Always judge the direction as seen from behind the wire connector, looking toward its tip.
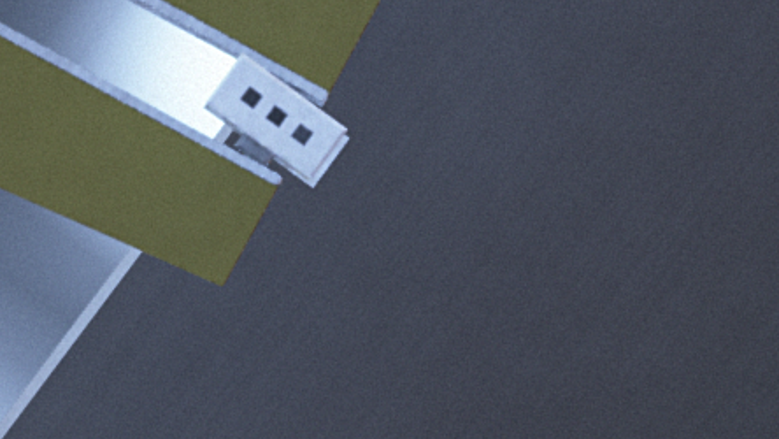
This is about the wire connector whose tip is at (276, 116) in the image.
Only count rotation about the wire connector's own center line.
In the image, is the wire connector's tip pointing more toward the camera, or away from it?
Toward
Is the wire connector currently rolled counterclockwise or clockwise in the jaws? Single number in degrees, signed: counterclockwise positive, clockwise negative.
+7
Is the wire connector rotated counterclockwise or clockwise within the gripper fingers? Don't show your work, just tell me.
Counterclockwise
